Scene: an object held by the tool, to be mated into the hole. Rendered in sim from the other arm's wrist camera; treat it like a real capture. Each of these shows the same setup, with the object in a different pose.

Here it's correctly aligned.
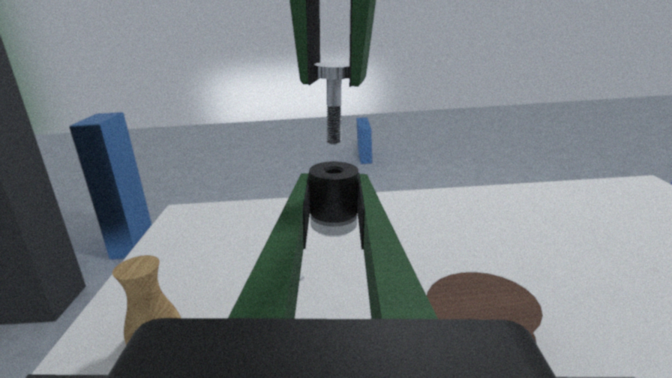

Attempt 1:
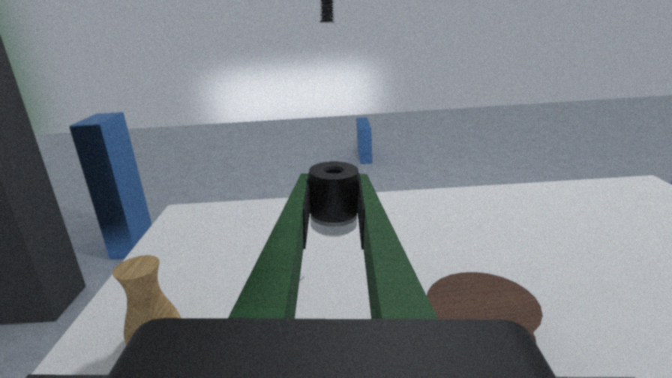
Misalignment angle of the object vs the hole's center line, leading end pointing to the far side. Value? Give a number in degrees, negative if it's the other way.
0.0

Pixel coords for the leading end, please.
[327, 22]

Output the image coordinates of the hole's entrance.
[333, 169]

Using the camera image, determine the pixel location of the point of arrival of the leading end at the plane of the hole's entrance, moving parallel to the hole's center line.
[327, 165]

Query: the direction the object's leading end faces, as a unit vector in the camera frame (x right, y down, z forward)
[0.00, 0.92, 0.40]

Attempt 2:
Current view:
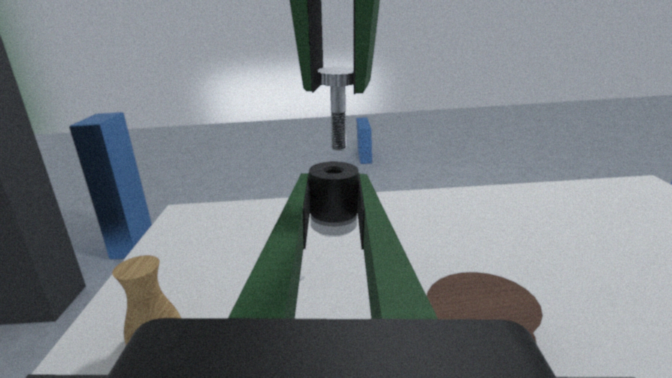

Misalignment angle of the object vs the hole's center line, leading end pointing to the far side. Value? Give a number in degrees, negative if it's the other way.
3.0

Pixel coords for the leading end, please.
[338, 148]

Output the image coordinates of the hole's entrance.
[333, 169]

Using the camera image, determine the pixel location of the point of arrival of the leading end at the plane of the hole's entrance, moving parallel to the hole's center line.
[338, 172]

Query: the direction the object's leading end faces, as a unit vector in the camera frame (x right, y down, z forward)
[0.02, 0.89, 0.45]

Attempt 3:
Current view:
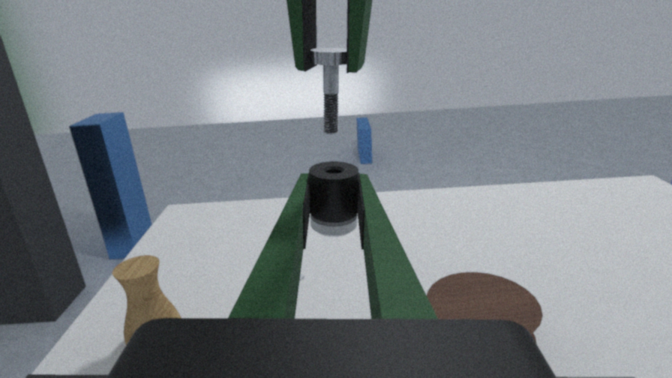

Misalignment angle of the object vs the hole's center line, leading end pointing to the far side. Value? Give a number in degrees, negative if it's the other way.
0.0

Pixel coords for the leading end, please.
[330, 132]

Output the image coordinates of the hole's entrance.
[333, 169]

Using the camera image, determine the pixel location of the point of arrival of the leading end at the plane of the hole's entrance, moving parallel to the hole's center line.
[331, 173]

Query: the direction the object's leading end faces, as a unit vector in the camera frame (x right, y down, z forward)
[0.00, 0.92, 0.40]

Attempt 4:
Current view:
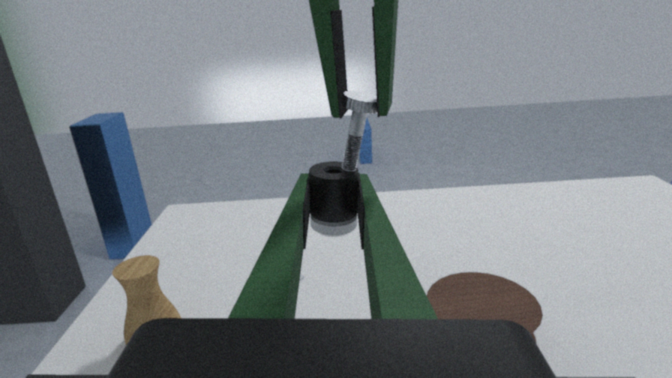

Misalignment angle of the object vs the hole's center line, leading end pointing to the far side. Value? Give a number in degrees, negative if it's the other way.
2.6

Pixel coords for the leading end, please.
[348, 168]

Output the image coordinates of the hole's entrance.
[333, 169]

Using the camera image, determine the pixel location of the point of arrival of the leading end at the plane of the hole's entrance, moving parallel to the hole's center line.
[348, 170]

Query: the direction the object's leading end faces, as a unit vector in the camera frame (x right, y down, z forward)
[-0.16, 0.88, 0.44]

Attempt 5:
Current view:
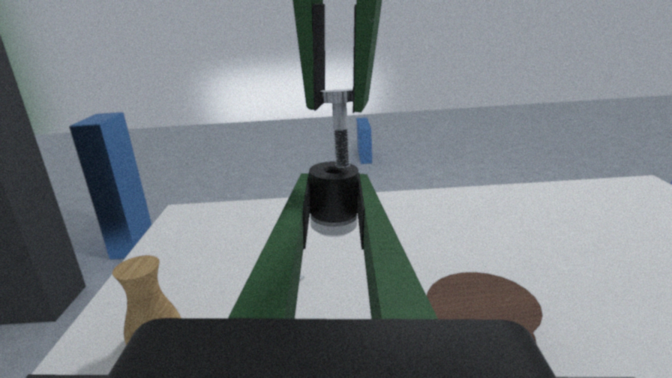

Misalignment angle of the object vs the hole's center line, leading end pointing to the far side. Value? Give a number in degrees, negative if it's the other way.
-7.4

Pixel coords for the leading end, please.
[342, 166]

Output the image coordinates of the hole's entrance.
[333, 169]

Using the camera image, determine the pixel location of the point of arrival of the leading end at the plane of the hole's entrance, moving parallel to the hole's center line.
[342, 170]

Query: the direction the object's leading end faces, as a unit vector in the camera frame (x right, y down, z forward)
[0.06, 0.96, 0.28]

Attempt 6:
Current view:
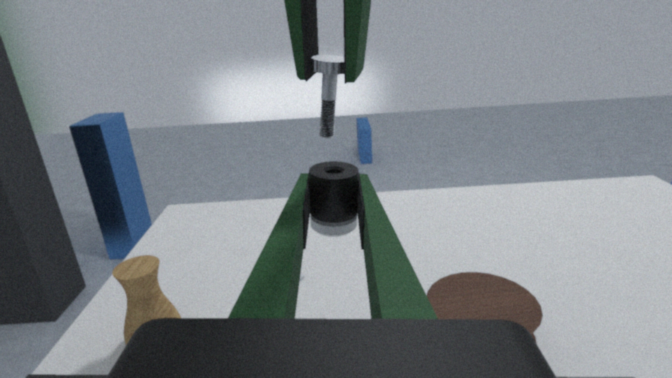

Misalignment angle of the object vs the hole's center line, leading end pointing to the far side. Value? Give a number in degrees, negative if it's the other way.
2.9

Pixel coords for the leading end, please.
[326, 135]

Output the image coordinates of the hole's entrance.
[333, 169]

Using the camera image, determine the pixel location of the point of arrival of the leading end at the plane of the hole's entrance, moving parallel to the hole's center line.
[326, 167]

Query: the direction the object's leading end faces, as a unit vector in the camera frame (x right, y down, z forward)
[-0.06, 0.89, 0.45]
